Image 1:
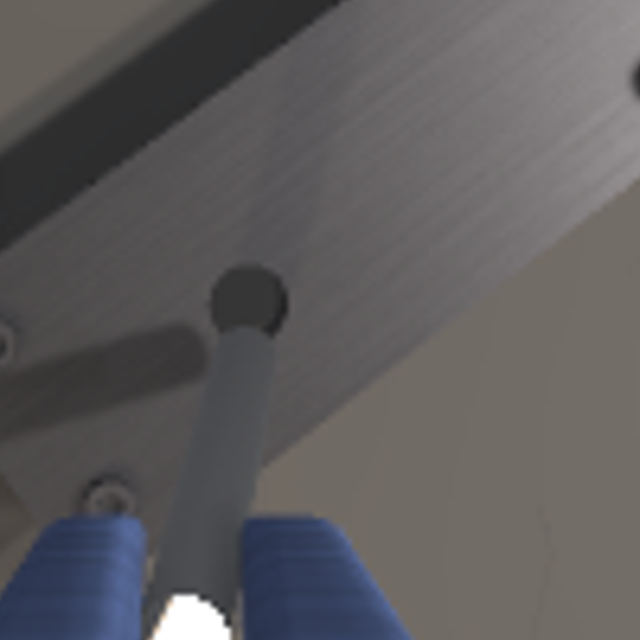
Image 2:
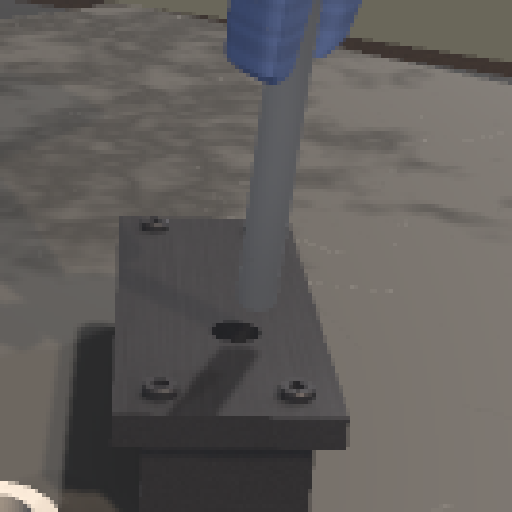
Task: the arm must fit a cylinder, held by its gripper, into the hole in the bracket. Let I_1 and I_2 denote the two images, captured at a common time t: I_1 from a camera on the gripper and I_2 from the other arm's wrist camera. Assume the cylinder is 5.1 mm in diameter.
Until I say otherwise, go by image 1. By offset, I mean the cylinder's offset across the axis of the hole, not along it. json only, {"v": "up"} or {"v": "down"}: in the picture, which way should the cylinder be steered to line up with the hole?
{"v": "up"}

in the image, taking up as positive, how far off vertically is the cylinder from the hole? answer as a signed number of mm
-3.5 mm

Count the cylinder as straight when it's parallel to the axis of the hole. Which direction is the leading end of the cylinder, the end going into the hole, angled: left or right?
right

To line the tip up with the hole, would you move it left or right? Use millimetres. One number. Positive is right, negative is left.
1.3

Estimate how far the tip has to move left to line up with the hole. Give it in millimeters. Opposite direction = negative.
-1.3

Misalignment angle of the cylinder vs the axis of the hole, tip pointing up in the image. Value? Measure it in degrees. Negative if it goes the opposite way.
12

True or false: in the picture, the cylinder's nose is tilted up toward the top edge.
True
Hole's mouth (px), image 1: [248, 304]
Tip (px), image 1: [245, 358]
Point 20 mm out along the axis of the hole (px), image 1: [295, 335]
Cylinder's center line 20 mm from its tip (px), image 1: [222, 461]
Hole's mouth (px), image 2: [235, 331]
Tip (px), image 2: [256, 297]
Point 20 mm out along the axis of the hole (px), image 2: [243, 183]
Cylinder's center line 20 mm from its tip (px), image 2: [274, 167]
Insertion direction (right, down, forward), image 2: [-0.06, 0.95, 0.32]
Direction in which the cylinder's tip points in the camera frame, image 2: [-0.11, 0.79, 0.60]
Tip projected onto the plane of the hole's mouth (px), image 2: [253, 341]
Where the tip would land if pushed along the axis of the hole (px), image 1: [233, 348]

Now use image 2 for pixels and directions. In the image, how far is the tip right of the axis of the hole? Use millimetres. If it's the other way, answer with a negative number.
2.4

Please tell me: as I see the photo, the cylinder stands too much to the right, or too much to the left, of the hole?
Too much to the right
